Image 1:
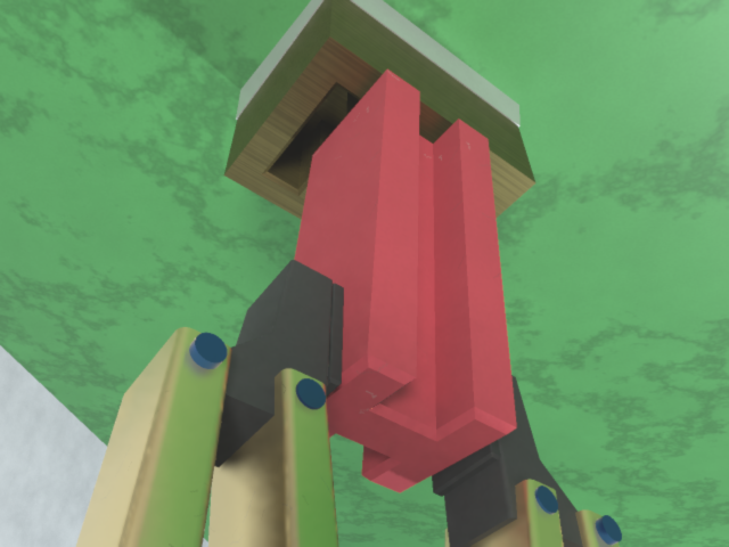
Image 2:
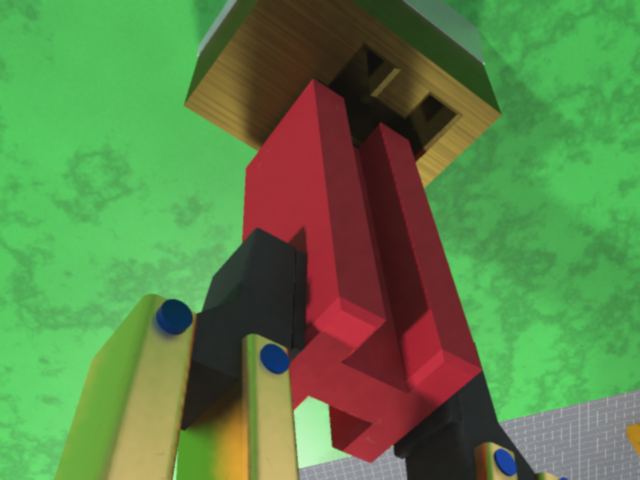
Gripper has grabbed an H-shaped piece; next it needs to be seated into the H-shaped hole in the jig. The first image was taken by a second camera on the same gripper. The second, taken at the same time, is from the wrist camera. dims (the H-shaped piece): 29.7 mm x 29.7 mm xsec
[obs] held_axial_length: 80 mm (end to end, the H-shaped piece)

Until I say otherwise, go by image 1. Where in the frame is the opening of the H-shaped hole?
(350, 164)

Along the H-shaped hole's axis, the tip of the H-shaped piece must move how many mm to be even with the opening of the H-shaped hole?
2 mm

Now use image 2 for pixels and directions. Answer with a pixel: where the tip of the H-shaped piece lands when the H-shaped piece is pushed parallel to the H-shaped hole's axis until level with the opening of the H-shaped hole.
(326, 148)

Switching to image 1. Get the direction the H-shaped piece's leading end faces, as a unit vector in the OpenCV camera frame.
[0.07, -0.72, 0.69]

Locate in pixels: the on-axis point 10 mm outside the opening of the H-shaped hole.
(350, 188)

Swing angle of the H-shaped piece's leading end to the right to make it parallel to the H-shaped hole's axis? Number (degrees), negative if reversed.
-4

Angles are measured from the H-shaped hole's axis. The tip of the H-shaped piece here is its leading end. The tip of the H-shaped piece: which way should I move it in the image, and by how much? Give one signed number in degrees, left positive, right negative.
4°

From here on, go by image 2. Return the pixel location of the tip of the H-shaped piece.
(326, 152)

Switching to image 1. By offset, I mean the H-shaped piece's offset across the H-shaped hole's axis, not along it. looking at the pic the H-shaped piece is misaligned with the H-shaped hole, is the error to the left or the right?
to the right

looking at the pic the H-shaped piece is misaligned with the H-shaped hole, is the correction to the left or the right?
to the left

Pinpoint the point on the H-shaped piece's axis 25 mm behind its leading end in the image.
(395, 213)

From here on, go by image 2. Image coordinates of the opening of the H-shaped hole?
(372, 126)

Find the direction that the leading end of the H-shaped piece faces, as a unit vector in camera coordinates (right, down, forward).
[-0.06, -0.60, 0.80]

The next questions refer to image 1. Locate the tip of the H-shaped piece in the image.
(398, 144)

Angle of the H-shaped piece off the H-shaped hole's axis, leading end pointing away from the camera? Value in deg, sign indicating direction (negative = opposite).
-4

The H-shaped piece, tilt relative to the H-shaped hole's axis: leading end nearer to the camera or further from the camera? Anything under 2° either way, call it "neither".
Nearer

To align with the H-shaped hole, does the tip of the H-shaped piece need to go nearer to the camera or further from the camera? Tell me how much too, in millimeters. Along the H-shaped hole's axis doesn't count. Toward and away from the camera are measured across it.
6 mm further

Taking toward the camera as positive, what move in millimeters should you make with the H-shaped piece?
-6 mm

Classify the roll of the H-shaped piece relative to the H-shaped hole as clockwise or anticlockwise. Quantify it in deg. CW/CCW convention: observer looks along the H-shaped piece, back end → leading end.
1° anticlockwise

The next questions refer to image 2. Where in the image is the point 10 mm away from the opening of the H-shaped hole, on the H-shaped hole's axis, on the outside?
(374, 148)

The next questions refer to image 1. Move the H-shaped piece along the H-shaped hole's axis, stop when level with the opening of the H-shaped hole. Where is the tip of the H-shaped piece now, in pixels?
(398, 140)

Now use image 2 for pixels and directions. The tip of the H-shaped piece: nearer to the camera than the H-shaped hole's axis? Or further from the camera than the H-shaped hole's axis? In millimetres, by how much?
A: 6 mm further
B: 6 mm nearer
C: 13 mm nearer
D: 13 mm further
A

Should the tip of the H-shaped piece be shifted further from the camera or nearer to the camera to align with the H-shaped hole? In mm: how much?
6 mm nearer
